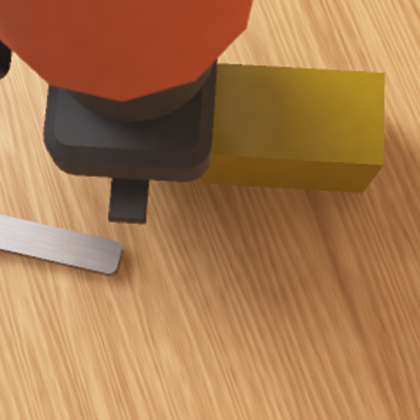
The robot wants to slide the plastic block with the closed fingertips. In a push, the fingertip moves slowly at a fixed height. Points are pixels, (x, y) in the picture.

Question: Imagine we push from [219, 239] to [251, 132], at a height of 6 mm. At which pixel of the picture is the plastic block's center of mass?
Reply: [289, 130]

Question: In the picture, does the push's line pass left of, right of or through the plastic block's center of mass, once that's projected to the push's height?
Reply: Left of it

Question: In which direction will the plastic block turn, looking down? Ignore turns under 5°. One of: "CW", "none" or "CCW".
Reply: CW
